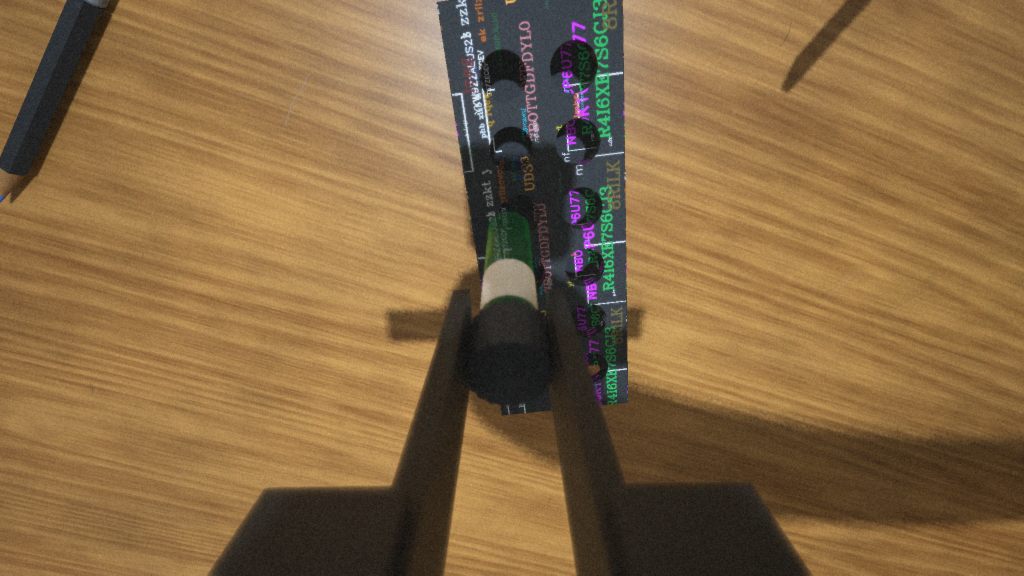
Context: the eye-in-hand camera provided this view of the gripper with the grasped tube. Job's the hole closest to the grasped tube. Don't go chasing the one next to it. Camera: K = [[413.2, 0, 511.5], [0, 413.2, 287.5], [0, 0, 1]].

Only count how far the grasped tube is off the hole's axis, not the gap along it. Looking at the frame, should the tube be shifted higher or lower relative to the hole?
Higher
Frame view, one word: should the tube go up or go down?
up
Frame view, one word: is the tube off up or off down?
down
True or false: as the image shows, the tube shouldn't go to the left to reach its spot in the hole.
True
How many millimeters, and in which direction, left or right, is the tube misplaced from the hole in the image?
4 mm, left
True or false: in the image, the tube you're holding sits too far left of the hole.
True
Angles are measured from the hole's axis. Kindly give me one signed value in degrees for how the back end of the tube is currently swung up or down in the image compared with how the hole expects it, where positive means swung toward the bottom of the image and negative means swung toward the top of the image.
+10°
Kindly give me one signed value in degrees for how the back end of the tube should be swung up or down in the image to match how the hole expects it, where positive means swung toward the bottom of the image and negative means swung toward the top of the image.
-10°
